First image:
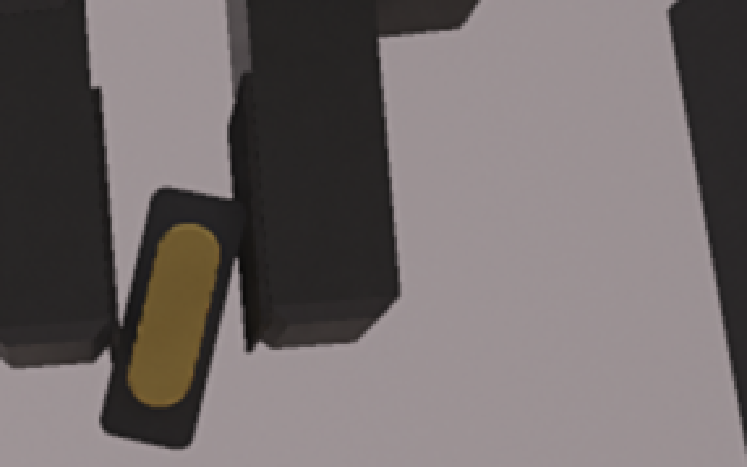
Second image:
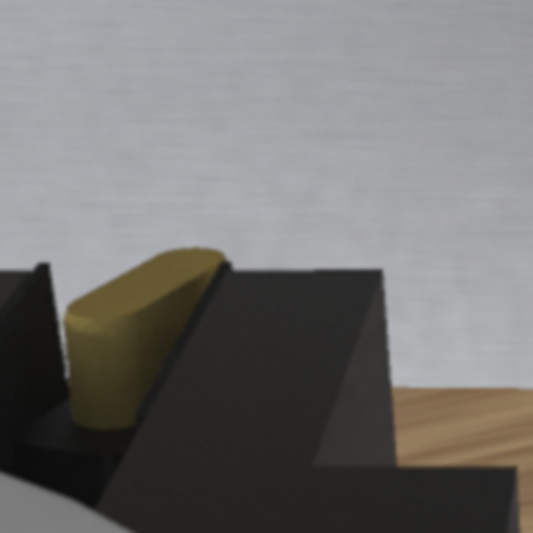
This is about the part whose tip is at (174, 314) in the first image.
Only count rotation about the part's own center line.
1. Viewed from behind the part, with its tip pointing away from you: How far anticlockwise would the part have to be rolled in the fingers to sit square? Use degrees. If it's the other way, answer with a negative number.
-17
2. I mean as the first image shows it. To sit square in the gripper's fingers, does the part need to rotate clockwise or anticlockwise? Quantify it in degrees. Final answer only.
Anticlockwise, 17°
